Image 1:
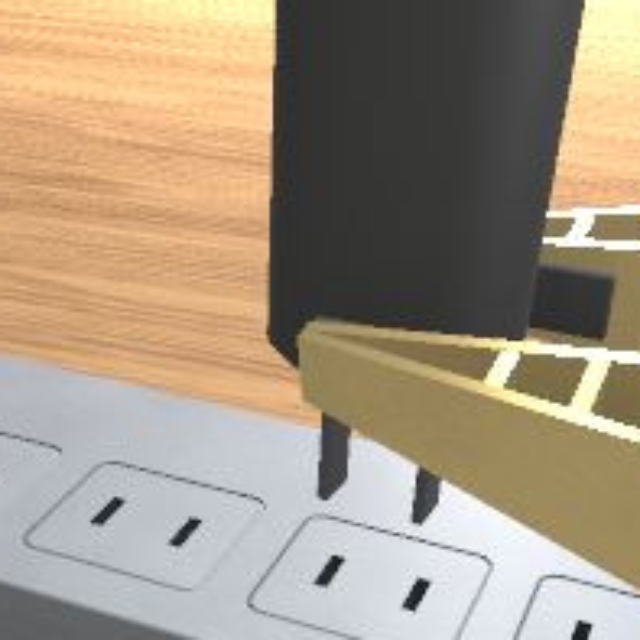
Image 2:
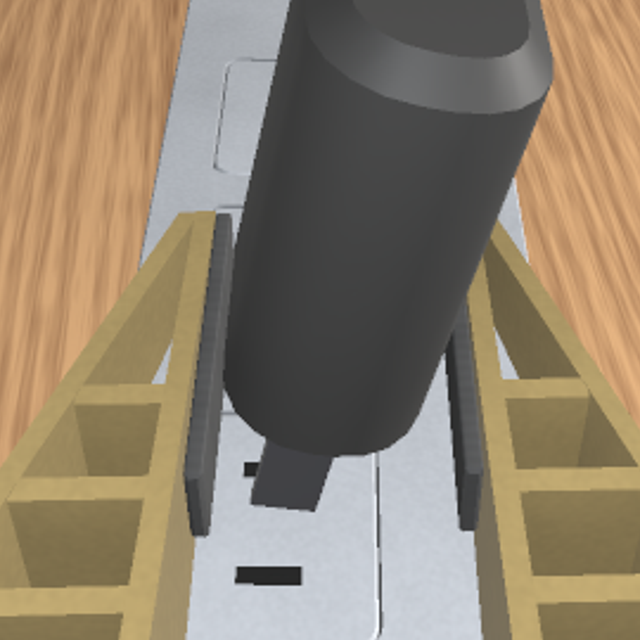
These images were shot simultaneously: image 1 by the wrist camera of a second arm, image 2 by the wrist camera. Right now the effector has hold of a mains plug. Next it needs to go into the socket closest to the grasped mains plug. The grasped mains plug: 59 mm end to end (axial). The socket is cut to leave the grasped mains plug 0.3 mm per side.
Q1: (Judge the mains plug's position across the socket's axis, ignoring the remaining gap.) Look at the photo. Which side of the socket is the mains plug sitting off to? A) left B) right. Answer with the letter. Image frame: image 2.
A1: B
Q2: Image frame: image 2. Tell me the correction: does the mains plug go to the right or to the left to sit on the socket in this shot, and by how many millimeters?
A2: To the left, 1.1 millimeters
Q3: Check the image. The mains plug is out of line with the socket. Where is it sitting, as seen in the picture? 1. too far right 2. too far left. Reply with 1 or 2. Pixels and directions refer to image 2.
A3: 1
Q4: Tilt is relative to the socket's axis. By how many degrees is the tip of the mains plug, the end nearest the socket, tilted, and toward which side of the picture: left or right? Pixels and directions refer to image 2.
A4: 9° to the left
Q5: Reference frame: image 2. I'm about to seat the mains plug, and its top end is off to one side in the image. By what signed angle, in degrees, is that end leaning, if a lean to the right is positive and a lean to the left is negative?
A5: 9°
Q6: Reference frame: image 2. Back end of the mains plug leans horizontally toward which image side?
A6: Right
